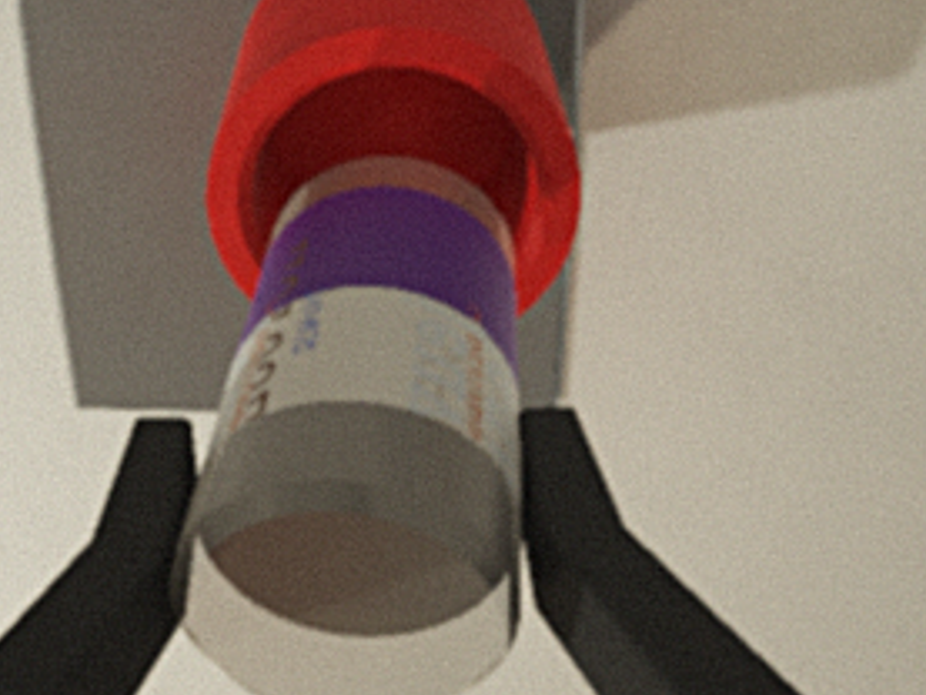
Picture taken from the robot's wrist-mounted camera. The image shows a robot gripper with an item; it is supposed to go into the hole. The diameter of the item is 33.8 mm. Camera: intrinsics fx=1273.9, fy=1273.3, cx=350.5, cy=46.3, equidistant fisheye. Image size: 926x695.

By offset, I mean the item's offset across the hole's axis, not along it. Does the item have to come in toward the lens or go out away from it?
in
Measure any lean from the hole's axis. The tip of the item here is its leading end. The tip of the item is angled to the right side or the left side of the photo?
It is angled to the right side.
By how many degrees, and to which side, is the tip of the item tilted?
4° to the right
